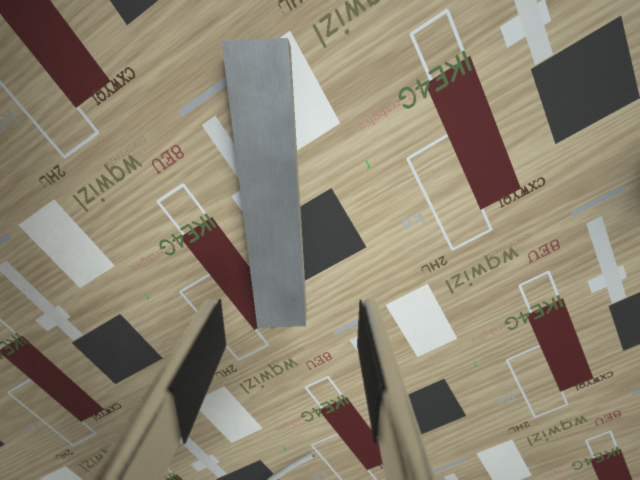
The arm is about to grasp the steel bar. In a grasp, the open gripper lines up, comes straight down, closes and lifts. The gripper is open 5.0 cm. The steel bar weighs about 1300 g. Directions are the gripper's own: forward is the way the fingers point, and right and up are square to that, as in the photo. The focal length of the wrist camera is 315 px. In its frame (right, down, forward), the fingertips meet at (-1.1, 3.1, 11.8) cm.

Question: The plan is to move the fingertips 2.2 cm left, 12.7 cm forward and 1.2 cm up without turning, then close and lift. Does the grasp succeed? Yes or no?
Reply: Yes
